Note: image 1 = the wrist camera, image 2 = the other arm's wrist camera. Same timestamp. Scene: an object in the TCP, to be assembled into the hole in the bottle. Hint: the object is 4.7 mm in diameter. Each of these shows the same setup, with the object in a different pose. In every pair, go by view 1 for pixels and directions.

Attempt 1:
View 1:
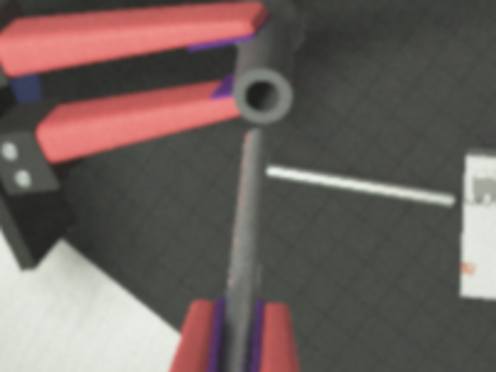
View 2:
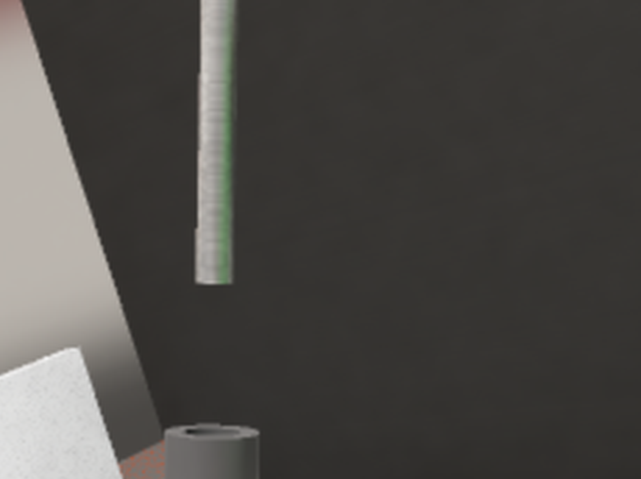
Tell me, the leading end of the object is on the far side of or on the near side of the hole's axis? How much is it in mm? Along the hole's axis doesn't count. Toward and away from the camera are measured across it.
0.0 mm

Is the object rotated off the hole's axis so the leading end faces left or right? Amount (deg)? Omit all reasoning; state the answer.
0°

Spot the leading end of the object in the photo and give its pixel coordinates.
(257, 140)

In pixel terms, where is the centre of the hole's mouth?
(262, 96)

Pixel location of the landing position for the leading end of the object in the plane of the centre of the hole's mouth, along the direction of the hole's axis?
(262, 96)

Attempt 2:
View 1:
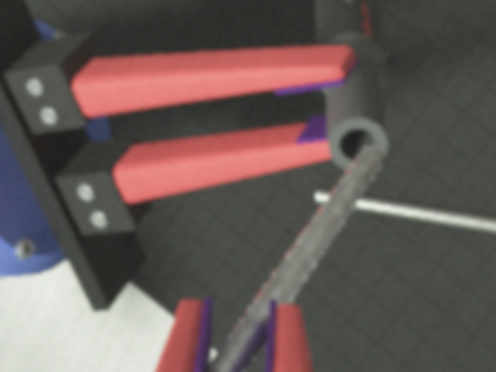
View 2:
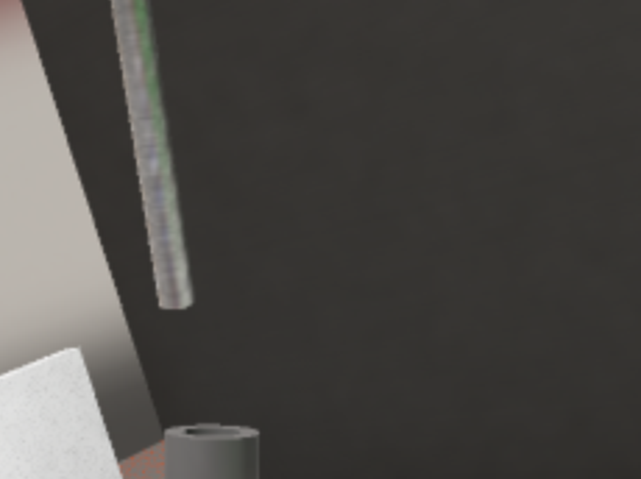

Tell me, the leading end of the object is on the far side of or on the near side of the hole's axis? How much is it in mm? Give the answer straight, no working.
5.9 mm to the near side

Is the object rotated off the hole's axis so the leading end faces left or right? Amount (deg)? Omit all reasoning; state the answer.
20° right

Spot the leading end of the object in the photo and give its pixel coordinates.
(372, 157)

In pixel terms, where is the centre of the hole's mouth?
(357, 145)

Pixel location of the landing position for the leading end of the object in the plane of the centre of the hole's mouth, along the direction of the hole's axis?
(368, 117)

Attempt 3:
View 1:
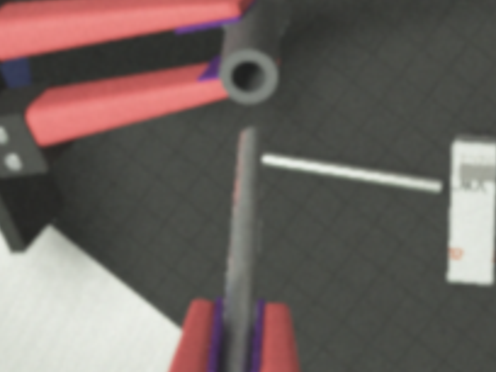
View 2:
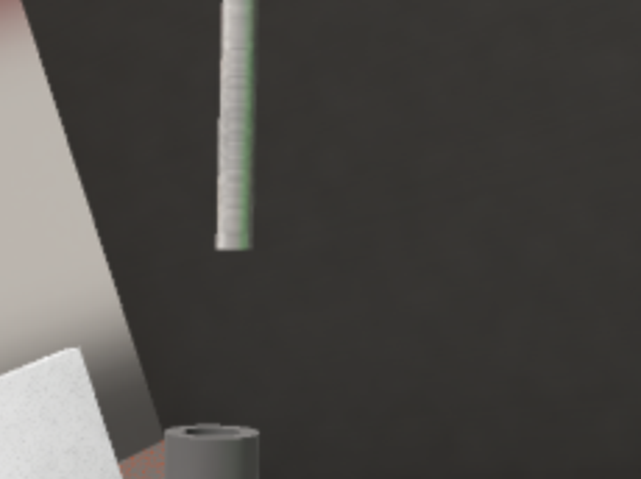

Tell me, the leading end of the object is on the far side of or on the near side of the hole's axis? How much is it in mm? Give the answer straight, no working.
1.7 mm to the far side

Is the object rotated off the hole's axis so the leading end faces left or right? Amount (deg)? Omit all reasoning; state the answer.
0°

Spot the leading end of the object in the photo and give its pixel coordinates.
(252, 138)

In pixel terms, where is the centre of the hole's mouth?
(248, 76)

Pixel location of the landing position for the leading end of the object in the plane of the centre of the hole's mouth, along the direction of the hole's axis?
(257, 85)

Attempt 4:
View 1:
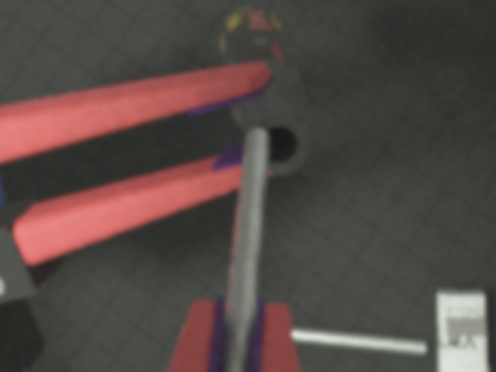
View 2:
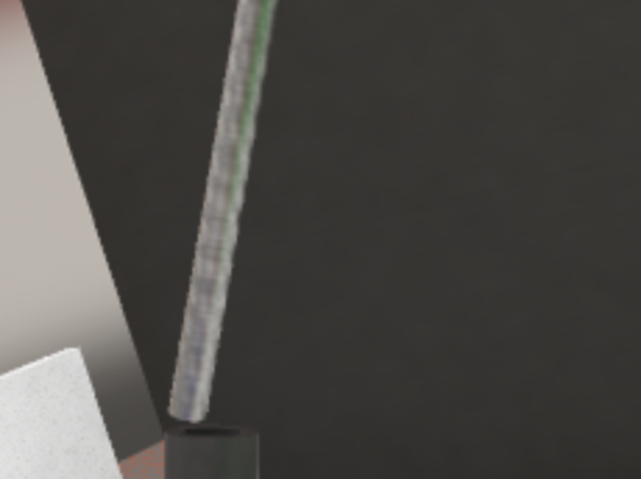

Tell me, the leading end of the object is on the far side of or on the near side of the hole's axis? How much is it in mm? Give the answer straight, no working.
2.5 mm to the near side

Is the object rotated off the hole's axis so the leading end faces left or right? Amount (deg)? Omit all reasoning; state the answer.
8° right

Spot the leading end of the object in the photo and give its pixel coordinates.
(257, 140)

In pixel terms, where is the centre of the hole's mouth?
(278, 144)

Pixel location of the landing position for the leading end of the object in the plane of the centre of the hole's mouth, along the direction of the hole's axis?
(257, 136)
